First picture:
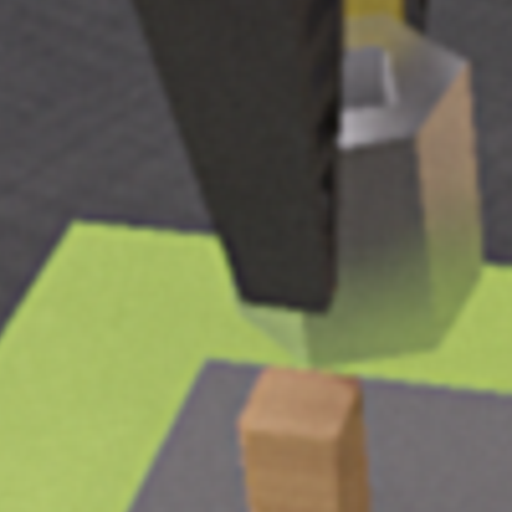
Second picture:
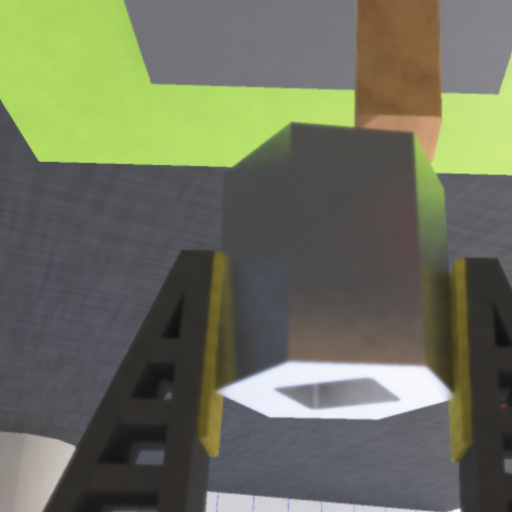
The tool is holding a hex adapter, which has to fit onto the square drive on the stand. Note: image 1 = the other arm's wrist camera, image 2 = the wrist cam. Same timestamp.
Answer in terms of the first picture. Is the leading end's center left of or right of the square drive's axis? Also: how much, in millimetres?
Right, 8.6 mm
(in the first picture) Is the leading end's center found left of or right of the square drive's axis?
Right
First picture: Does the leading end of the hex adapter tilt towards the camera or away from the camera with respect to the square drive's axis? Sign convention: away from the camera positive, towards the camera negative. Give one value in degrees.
1
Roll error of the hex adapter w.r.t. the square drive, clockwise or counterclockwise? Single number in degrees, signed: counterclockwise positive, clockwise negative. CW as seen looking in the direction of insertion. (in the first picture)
22
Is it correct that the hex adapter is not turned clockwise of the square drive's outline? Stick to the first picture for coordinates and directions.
Yes
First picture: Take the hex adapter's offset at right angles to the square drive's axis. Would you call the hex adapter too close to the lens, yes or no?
No
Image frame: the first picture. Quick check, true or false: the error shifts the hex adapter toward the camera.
False
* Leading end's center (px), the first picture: [360, 295]
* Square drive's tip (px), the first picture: [300, 401]
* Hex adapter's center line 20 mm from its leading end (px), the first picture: [343, 161]
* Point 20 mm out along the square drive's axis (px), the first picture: [287, 270]
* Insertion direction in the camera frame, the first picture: [0.03, 0.76, 0.64]
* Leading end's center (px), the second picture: [336, 179]
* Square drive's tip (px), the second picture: [395, 140]
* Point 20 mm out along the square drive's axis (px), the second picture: [396, 259]
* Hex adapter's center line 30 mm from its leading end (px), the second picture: [339, 387]
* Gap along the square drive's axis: 10.8 mm
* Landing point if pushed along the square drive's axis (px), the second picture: [338, 114]
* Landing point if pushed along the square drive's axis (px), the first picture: [366, 363]
